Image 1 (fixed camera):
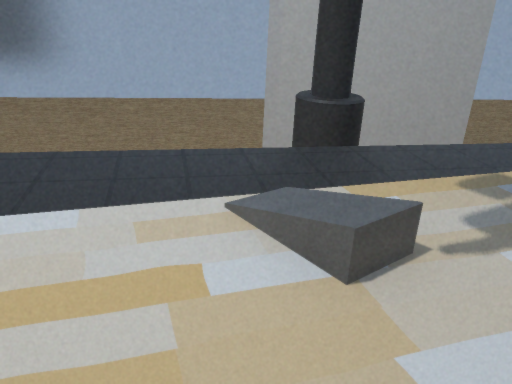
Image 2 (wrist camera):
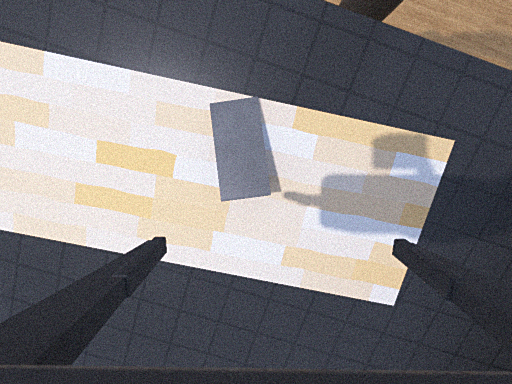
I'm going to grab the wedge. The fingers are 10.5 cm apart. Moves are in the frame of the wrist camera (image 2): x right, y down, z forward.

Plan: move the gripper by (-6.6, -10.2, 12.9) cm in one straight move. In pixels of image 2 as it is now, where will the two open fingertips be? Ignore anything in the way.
(149, 115) and (253, 115)

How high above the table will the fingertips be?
2.3 cm

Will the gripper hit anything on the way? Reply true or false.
false

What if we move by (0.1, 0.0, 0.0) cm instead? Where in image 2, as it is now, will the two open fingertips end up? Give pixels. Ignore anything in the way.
(168, 244) and (393, 246)

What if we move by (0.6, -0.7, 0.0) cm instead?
(179, 229) and (405, 231)

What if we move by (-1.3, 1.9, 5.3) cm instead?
(176, 254) and (328, 256)

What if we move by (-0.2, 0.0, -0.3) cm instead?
(160, 246) and (391, 248)
